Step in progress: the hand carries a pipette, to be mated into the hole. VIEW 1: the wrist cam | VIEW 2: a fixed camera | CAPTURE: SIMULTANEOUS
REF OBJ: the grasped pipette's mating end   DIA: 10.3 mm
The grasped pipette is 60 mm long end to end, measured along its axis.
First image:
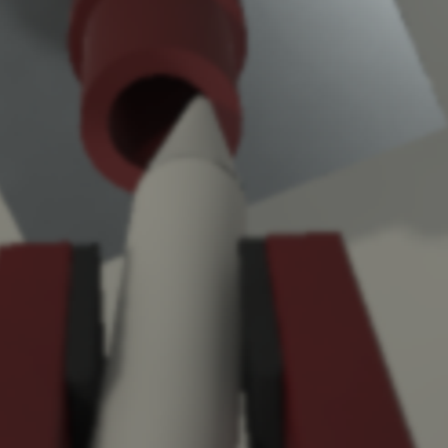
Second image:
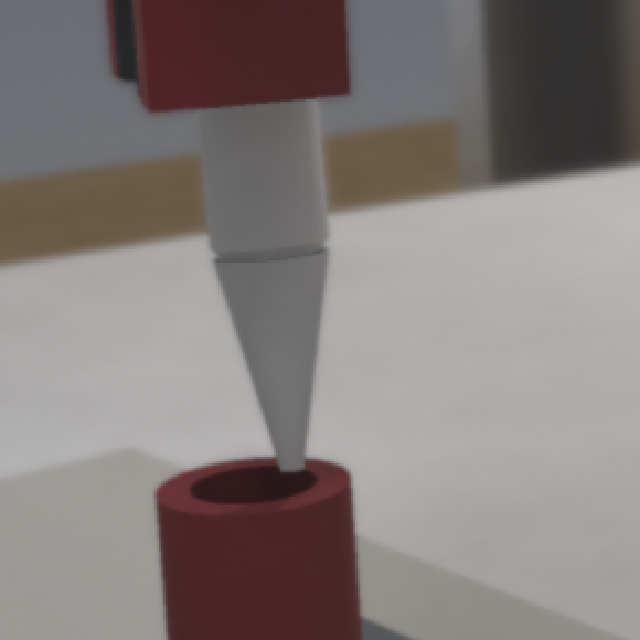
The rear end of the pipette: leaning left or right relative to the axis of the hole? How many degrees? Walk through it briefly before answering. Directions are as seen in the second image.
Tip at [292, 469]
30 mm back along its center line: [259, 130]
If it were straight, that would be at [267, 132]
The difference has a component of 8.4 px left
At about 11.62 px/mm, that's 8.4 / 11.62 = 0.7 mm
Its rear end leans asin(0.7 / 30) = 1° that way, so its tip points right
Final answer: Left, 1°
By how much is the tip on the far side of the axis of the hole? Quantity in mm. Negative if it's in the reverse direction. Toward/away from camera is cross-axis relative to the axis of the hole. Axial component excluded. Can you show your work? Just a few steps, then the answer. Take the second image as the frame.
The second image: tip at [292, 469], hole at [253, 484]
The first image: tip at [200, 106], hole at [161, 123]
Let g be the gap along the axis, d the offset away from the second image's camera, and s the offset to the right in the second image
s ≈ 3.5 mm
In the second image it looks 1.0 mm out along the axis: 0.96 g + 0.29 d = 1.0
In the first image it looks 4.2 mm across the axis (right is positive): -0.99 d + 0.15 s = 4.2
Solving: g = 2.2 mm, d = -3.7 mm
Final answer: -3.7
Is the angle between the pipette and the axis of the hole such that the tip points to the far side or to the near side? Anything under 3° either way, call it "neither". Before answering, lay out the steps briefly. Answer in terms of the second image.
Tip at [292, 469]
30 mm back along its center line: [259, 130]
If it were straight, that would be at [267, 132]
The difference has a component of 4.7 px to the far side
At about 1.76 px/mm, that's 4.7 / 1.76 = 2.7 mm
Its rear end leans asin(2.7 / 30) = 5° that way, so its tip points to the near side
Final answer: Near side
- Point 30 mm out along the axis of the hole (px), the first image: [167, 285]
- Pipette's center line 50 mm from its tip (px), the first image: [168, 427]
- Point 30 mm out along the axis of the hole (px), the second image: [228, 154]
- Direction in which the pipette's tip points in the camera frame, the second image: [0.09, 0.99, 0.07]
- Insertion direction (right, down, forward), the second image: [0.05, 0.99, 0.15]
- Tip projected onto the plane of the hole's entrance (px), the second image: [294, 493]
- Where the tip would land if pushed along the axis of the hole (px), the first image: [199, 97]
